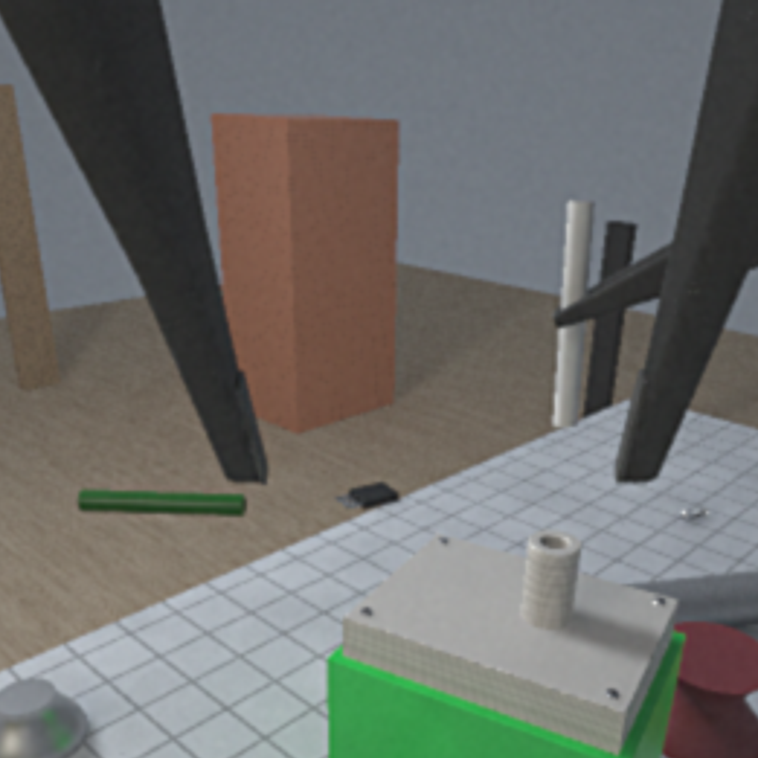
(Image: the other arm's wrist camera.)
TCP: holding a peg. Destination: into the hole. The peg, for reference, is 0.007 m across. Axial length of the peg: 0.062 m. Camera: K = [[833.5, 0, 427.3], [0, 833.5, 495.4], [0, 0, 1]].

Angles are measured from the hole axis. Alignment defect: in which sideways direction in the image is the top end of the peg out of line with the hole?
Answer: Left
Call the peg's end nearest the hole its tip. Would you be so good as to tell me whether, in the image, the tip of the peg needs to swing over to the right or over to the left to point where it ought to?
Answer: It needs to swing 2° over to the left.
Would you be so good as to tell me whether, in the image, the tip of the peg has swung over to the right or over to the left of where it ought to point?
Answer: It has swung 2° over to the right.
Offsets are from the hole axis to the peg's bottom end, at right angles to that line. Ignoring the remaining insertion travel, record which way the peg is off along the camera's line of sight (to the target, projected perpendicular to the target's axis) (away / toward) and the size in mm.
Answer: Toward, 3 mm
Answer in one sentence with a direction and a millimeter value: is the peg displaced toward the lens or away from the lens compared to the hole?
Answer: It is displaced 3 mm toward the lens.
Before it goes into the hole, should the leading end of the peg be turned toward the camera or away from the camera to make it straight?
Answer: away
